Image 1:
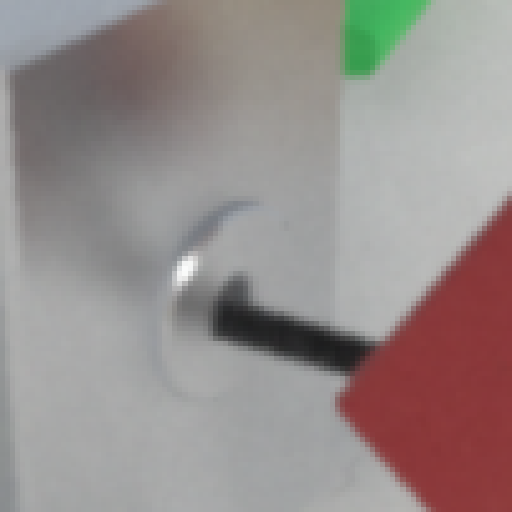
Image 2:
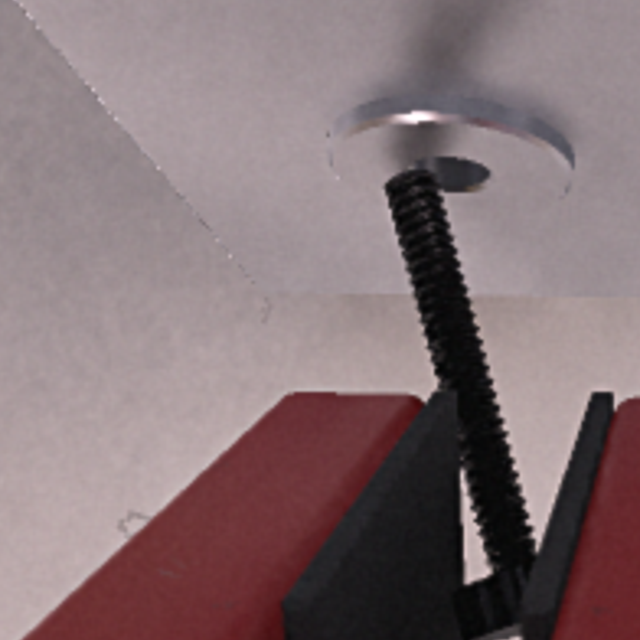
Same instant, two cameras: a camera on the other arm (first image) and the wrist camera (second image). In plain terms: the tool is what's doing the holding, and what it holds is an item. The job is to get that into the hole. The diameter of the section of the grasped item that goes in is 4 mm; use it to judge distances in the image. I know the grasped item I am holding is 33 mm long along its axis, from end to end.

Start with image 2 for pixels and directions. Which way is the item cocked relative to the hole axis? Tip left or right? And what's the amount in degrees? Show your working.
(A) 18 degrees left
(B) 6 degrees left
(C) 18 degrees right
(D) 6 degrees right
Tip at (410, 180)
30 mm back along its center line: (519, 580)
If it were straight, that would be at (383, 594)
The difference has a component of 135.5 px right
At about 14.9 px/mm, that's 135.5 / 14.9 = 9.1 mm
Its back end leans asin(9.1 / 30) = 18° that way, so its tip points left
Answer: A

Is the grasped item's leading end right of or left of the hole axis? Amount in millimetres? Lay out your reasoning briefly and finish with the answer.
Tip at (410, 180), hole at (451, 175)
Gap along the axis ≈ 0.7 mm
Pushed straight in, it lands at (410, 171)
Its miss has a component of 41.5 px left
Scale that way ≈ 14.2 px/mm
Offset = 41.5 / 14.2 = 2.9 mm
Answer: Left, 2.9 mm
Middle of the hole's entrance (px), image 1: (234, 306)
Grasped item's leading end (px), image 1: (218, 317)
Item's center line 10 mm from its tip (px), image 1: (332, 350)
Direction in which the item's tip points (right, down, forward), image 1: [-0.94, -0.29, 0.20]
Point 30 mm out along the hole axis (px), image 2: (427, 586)
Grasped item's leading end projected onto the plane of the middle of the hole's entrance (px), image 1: (211, 314)
